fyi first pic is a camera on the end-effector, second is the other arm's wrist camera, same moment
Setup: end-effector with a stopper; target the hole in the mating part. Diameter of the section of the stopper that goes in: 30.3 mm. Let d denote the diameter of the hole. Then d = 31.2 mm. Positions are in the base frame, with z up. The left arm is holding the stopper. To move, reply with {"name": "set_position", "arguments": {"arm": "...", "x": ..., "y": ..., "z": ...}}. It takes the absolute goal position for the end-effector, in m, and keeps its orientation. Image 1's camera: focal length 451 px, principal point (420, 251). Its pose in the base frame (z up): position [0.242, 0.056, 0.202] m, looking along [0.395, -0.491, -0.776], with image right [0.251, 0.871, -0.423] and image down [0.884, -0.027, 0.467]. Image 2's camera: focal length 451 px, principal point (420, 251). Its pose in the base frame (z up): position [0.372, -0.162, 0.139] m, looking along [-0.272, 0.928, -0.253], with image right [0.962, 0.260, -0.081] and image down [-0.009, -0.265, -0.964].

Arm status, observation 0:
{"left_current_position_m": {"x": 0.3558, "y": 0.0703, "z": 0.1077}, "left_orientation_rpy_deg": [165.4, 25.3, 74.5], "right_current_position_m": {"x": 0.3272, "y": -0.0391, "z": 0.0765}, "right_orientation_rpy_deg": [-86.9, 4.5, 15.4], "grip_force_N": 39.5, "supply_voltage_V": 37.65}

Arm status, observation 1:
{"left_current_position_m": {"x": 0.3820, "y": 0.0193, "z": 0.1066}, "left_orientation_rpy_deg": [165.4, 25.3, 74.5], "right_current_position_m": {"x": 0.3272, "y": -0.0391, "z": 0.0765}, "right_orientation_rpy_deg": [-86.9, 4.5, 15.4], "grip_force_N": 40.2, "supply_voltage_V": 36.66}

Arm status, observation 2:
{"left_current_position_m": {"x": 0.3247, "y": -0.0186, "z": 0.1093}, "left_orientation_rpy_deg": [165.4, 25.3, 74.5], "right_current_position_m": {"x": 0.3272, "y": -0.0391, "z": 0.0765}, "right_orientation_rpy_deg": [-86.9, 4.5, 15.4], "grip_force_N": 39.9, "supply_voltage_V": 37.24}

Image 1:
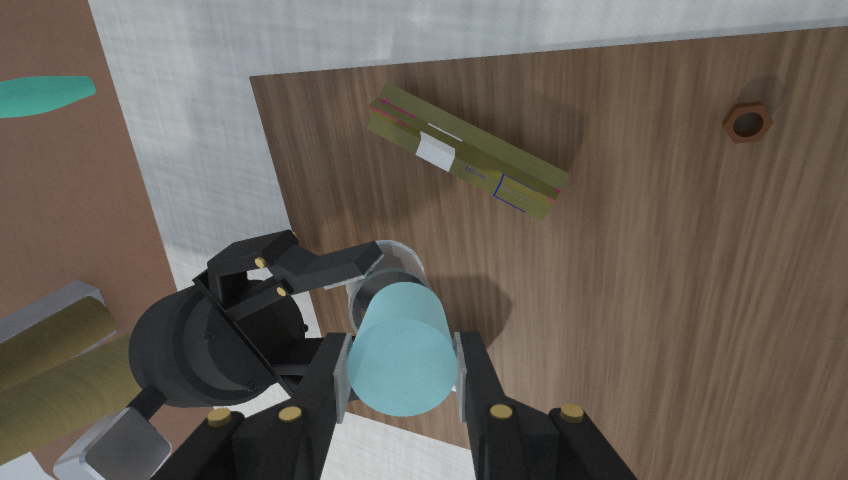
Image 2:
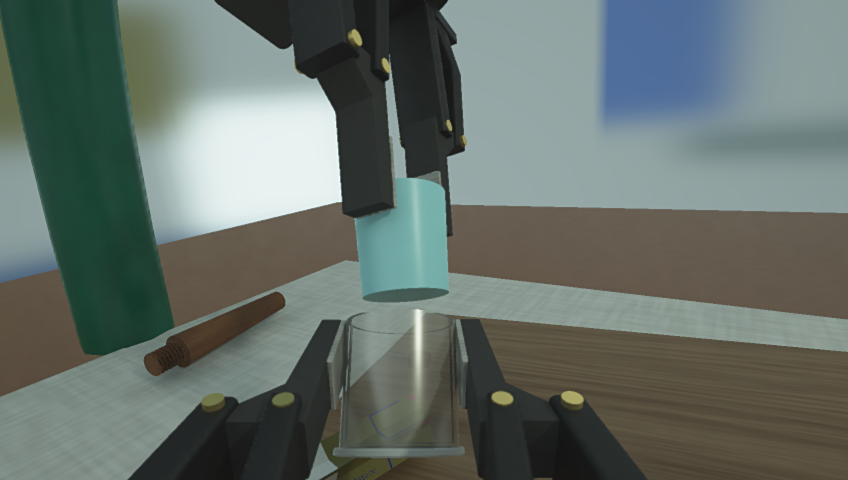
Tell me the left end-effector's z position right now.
0.1093
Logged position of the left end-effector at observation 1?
{"x": 0.3820, "y": 0.0193, "z": 0.1066}
